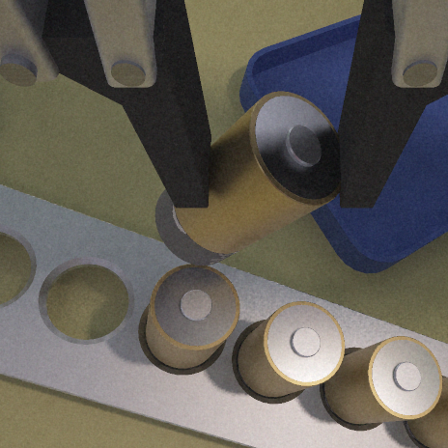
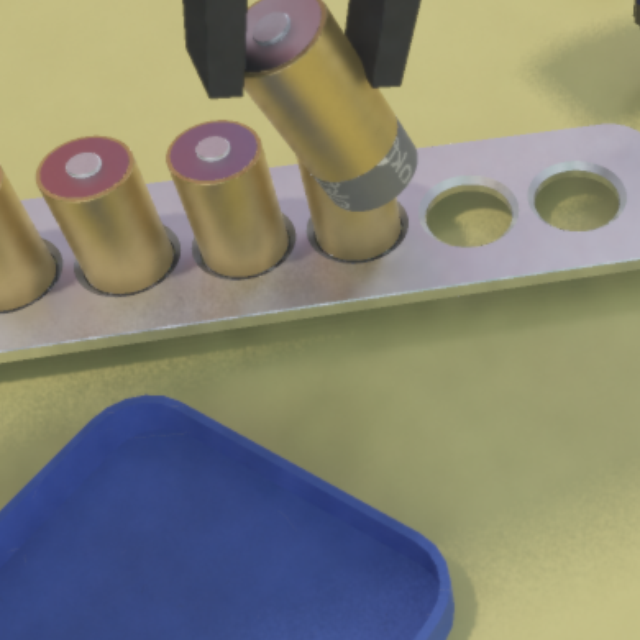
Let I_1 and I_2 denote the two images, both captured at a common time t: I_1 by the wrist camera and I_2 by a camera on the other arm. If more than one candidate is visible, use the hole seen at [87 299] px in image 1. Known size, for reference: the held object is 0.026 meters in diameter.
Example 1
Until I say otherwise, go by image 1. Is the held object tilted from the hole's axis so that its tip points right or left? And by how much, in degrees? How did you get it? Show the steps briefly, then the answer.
Tip at (197, 222)
50 mm back along its center line: (301, 147)
If it were straight, that would be at (228, 122)
The difference has a component of 77.4 px right
At about 4.73 px/mm, that's 77.4 / 4.73 = 16.4 mm
Its rear end leans asin(16.4 / 50) = 19° that way, so its tip points left
So: left, 19 degrees
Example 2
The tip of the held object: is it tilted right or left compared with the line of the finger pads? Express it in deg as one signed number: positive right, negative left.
-35
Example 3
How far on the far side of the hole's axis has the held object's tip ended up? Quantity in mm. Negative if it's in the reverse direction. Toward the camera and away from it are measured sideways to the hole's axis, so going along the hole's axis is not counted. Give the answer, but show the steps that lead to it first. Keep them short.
Image 1: tip at (197, 222), hole at (87, 299)
Image 2: tip at (372, 171), hole at (468, 210)
Let g be the gap along the axis, d the offset away from image 1's camera, and s the offset to the right in image 1
s ≈ 32.0 mm
In image 1 it looks 13.6 mm out along the axis: 0.27 g + 0.91 d - 0.31 s = 13.6
In image 2 it looks 11.6 mm out along the axis: 0.71 g - 0.65 d - 0.27 s = 11.6
Solving: g = 41.0 mm, d = 13.7 mm
So: 13.7
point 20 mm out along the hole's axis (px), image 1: (82, 282)
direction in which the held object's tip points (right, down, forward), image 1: [-0.57, 0.22, 0.79]
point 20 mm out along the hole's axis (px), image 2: (465, 161)
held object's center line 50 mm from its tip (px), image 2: (273, 31)
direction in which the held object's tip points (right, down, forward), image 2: [0.30, 0.44, 0.85]
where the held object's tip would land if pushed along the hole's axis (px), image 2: (390, 276)
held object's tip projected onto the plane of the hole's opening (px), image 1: (183, 267)
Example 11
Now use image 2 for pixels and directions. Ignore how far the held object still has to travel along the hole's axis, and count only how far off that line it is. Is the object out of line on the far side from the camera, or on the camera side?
On the camera side, 23.4 mm.
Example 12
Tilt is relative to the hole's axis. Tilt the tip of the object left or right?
Left
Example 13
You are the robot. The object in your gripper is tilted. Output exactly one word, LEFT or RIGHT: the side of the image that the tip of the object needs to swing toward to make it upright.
LEFT
